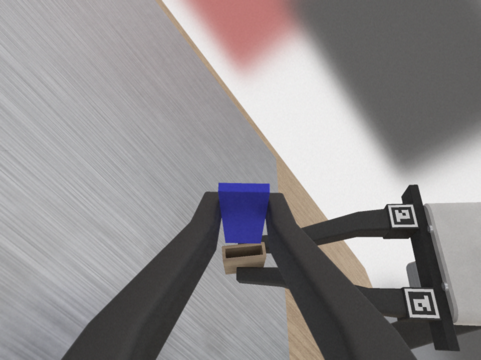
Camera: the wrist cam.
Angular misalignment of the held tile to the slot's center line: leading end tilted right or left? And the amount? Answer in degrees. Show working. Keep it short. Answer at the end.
Leading end at (243, 240)
50 mm back along its center line: (243, 205)
If it were straight, that would be at (243, 205)
The difference has a component of 0.0 px left
At about 2.14 px/mm, that's 0.0 / 2.14 = 0.0 mm
Its tail end leans asin(0.0 / 50) = 0° that way
Answer: 0°

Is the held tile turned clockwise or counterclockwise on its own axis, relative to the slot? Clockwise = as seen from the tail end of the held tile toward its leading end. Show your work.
Across its leading end, its midline runs from (225, 239) to (260, 240)
Matched to the slot, that would run from (225, 241) to (260, 238)
So it's rolled about 7° clockwise
Answer: clockwise

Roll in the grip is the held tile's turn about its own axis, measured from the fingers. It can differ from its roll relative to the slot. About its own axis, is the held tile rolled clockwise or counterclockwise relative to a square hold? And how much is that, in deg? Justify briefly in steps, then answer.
Across its leading end, its midline runs from (225, 239) to (260, 240)
Square in the fingers, that would run from (225, 239) to (260, 240)
So it's rolled about 0°
Answer: 0°

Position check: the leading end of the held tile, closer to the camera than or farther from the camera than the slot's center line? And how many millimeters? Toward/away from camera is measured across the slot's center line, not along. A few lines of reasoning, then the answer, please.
Leading end at (243, 240), slot at (243, 251)
Gap along the axis ≈ 7.3 mm
Pushed straight in, it lands at (243, 243)
Its miss has a component of 7.9 px farther from the camera
Scale that way ≈ 1.56 px/mm
Offset = 7.9 / 1.56 = 5.1 mm
Answer: farther, 5.1 mm
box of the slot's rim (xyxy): [224, 245, 263, 258]
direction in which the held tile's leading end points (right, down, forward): [0.00, 0.49, 0.87]
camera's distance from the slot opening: 19.5 cm
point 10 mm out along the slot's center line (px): (244, 246)
